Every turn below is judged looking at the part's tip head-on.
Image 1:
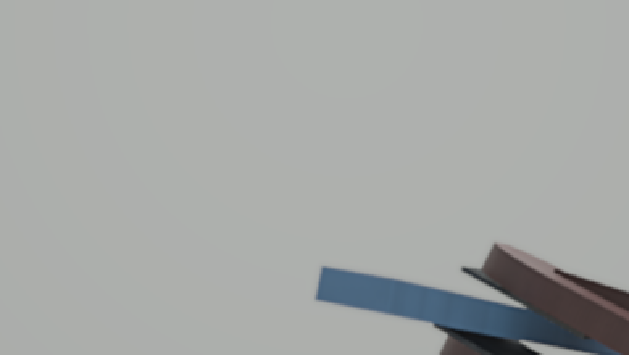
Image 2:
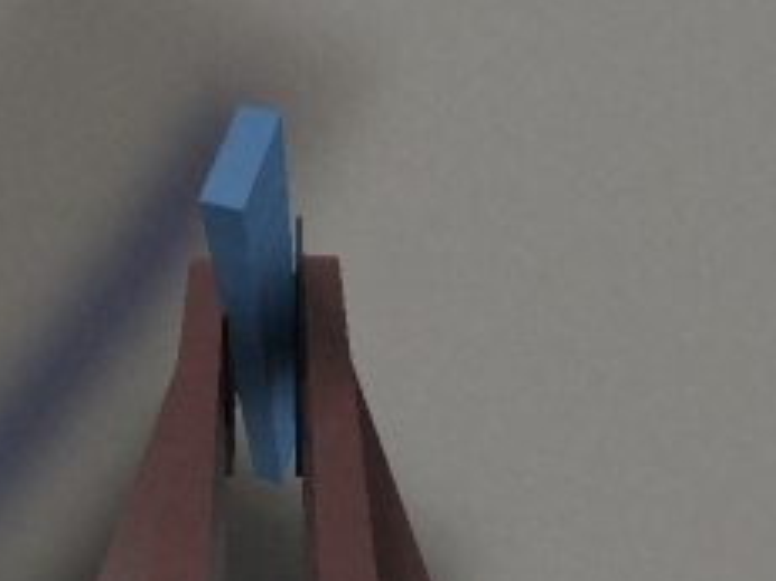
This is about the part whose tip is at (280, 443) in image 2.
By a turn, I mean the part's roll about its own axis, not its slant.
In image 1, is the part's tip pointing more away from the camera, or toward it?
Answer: Toward
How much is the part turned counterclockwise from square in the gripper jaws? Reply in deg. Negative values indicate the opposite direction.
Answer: 18
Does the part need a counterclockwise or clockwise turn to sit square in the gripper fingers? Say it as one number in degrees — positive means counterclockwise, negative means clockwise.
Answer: -18
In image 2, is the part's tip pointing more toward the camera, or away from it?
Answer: Away
